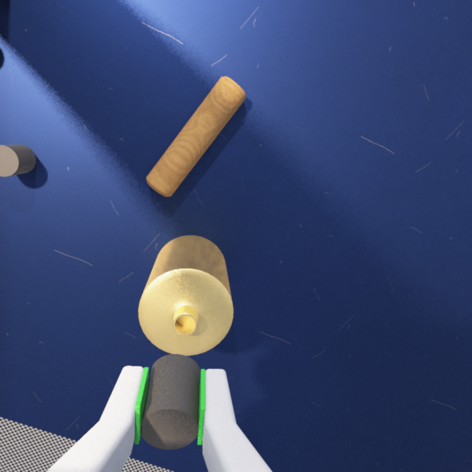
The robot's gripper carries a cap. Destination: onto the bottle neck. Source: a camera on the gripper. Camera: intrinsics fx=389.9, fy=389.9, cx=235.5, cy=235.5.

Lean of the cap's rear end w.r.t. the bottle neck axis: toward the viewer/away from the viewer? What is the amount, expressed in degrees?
away, 11 deg
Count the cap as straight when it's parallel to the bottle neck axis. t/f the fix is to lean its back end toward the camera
true
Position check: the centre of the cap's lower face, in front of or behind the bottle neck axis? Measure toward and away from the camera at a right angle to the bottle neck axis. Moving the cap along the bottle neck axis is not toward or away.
in front
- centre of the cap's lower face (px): (175, 372)
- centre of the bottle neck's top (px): (185, 324)
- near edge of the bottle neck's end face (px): (186, 313)
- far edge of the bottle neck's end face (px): (183, 335)
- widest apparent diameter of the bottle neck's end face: 25 px
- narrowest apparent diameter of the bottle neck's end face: 22 px
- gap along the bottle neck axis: 51.7 mm
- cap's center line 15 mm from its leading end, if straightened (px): (172, 398)
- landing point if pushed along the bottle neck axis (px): (182, 312)
